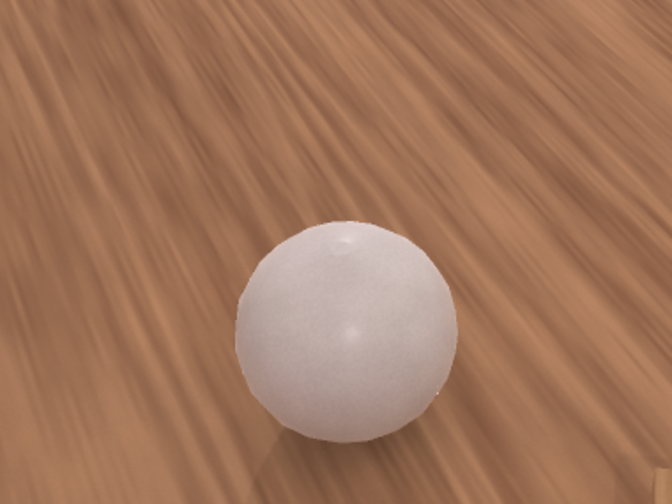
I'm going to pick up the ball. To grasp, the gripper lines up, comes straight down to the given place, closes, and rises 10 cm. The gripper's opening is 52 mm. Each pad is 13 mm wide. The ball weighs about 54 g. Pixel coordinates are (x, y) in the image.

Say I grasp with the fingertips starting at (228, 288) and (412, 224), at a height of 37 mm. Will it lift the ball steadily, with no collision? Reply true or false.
false
